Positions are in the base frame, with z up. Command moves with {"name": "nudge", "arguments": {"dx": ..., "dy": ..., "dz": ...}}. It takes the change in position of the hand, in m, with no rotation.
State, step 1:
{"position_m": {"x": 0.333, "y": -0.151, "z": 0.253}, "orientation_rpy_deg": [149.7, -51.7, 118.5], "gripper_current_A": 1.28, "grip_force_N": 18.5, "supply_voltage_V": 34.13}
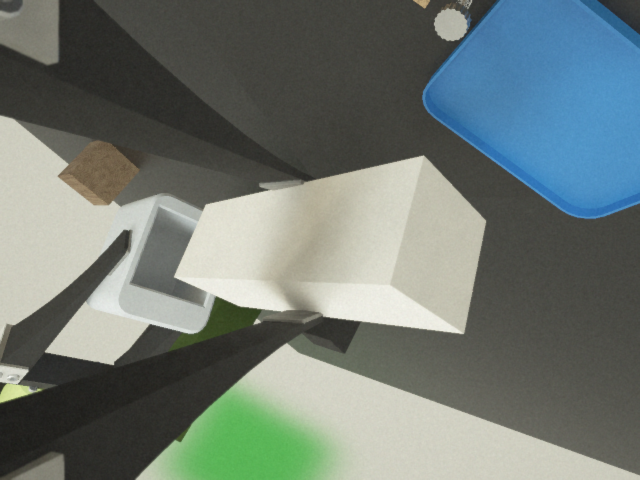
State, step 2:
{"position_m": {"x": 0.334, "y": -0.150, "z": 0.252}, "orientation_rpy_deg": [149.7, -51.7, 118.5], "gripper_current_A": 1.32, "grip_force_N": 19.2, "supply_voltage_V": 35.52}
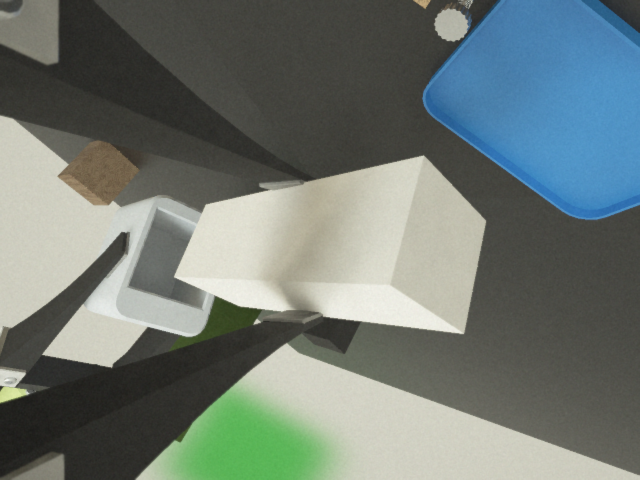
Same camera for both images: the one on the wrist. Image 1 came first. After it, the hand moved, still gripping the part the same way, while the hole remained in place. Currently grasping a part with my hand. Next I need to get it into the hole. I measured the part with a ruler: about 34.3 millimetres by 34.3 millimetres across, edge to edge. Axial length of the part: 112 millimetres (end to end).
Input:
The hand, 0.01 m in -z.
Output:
{"name": "nudge", "arguments": {"dx": 0.000, "dy": 0.000, "dz": -0.010}}
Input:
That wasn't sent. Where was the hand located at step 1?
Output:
{"x": 0.333, "y": -0.151, "z": 0.253}
